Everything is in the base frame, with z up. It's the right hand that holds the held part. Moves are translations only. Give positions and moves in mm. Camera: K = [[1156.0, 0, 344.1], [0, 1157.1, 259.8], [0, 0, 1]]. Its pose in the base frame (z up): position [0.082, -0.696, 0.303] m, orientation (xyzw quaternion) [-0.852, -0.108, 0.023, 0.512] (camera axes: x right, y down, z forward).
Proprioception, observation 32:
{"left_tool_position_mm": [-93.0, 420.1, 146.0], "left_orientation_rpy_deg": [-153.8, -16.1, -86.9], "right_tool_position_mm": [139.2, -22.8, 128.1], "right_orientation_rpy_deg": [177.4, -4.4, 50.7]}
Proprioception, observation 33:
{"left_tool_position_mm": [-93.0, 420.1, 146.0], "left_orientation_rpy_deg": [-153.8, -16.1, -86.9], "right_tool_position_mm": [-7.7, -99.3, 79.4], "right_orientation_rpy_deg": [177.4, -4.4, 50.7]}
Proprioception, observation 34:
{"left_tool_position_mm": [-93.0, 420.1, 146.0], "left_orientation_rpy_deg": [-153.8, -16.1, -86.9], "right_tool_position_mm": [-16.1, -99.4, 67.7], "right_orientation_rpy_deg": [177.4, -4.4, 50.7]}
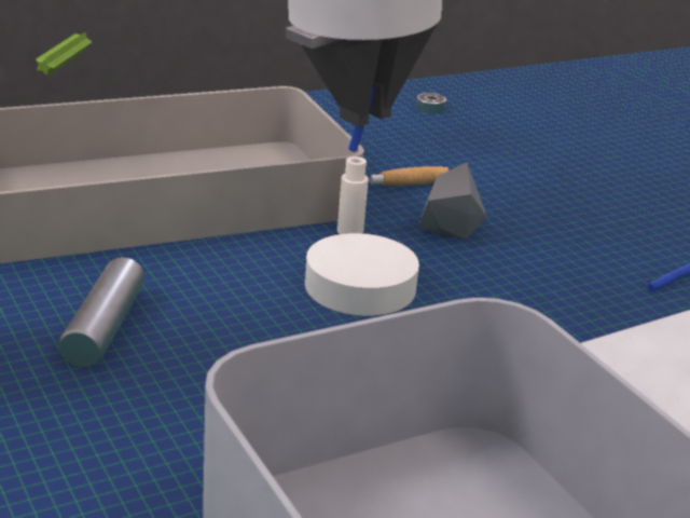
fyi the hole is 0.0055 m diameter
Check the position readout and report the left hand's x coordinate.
-93.0
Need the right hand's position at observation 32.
[139.2, -22.8, 128.1]
